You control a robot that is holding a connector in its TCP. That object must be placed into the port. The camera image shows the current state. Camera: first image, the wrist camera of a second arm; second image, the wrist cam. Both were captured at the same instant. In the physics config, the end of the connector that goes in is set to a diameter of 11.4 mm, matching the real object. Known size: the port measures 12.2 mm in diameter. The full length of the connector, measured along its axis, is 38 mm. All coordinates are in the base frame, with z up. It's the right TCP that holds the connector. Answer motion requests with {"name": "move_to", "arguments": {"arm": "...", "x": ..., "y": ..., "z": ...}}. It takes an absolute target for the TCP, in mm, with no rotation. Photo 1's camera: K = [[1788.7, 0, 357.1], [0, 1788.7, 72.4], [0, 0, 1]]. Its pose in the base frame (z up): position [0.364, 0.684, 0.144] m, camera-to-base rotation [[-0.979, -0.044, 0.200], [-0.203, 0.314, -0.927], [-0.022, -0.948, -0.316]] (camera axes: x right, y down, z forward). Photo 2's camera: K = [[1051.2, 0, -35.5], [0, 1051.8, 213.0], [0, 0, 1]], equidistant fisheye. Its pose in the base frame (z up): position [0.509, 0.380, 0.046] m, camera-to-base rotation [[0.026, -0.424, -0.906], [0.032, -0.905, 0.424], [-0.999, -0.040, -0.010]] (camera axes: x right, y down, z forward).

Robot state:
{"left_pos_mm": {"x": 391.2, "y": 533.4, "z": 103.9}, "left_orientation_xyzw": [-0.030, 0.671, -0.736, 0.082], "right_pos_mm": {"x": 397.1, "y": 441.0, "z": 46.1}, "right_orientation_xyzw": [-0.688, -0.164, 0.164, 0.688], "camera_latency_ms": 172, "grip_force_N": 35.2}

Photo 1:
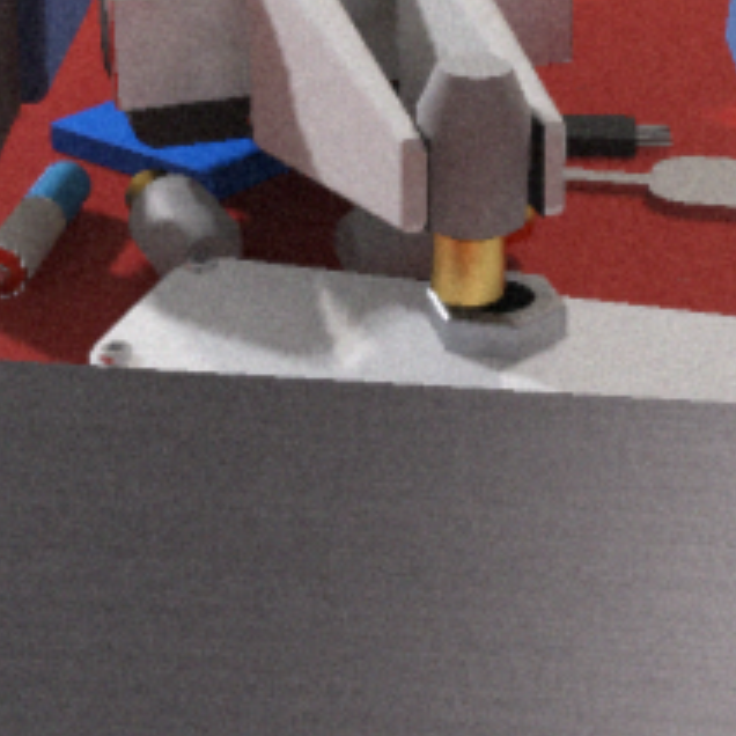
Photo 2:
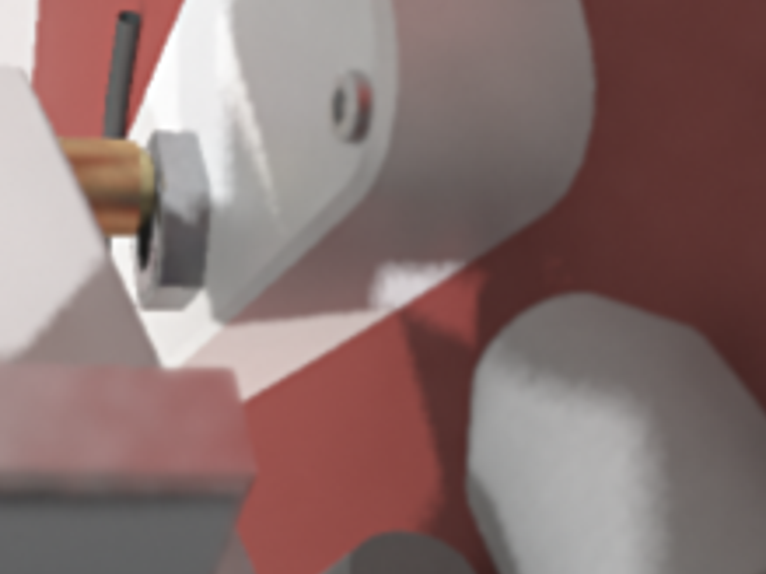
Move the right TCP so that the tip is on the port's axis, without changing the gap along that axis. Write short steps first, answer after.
Now at {"x": 397.1, "y": 441.0, "z": 46.1}
Move by {"x": -4.4, "y": -2.1, "z": 0.0}
x: 397.1 - 4.4 = 392.7
y: 441.0 - 2.1 = 438.9
z: 46.1 + 0.0 = 46.1
Answer: {"name": "move_to", "arguments": {"arm": "right", "x": 392.7, "y": 438.9, "z": 46.1}}

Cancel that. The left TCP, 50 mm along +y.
{"name": "move_to", "arguments": {"arm": "left", "x": 391.2, "y": 583.4, "z": 103.9}}
